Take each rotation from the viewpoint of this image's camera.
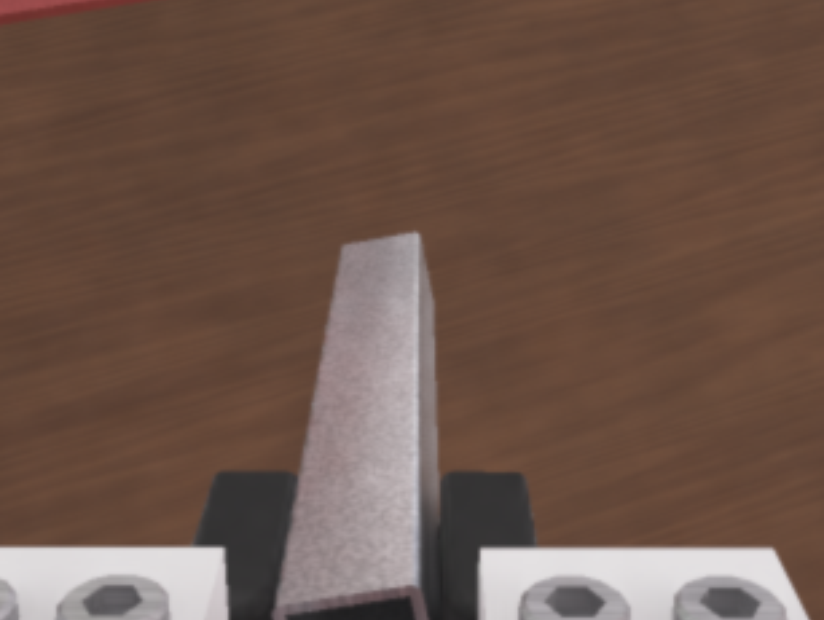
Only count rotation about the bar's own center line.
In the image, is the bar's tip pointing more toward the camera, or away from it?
Away
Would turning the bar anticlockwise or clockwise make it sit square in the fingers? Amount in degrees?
11 deg clockwise
